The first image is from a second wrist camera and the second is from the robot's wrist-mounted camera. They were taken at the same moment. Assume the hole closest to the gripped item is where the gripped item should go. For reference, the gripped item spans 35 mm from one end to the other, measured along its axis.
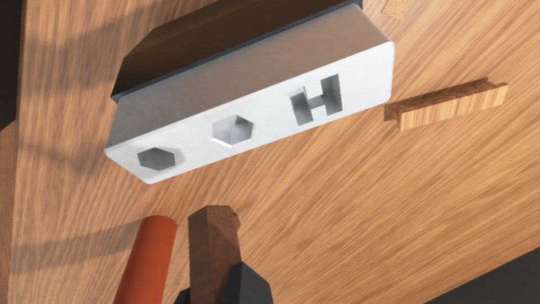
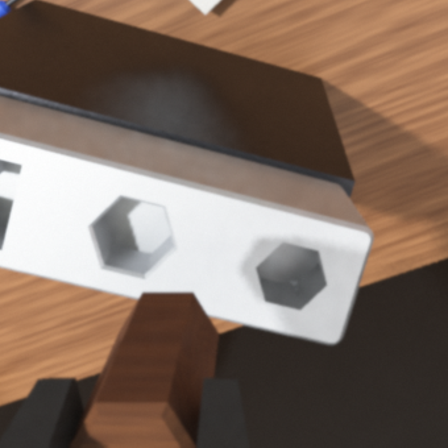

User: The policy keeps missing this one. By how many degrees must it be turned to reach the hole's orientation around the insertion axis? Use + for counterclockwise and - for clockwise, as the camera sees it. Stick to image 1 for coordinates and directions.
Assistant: -16°
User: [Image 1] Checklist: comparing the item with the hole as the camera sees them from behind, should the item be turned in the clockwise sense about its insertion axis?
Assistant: Yes
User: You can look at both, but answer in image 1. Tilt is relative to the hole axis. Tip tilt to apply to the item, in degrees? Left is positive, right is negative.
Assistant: -3°
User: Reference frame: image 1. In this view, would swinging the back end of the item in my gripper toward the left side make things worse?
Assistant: No
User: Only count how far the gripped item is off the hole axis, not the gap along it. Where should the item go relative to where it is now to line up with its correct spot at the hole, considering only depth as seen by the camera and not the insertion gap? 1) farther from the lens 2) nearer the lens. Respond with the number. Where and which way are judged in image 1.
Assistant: 2
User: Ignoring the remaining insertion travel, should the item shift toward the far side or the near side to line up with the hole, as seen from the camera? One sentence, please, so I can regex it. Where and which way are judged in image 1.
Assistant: It should shift toward the near side.
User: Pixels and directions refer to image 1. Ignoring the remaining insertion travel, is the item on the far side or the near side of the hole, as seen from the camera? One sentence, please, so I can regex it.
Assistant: It is on the far side.
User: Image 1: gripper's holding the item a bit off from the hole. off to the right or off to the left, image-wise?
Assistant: to the left
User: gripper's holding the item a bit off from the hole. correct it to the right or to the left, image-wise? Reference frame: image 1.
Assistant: to the right
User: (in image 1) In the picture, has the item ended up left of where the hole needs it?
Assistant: Yes
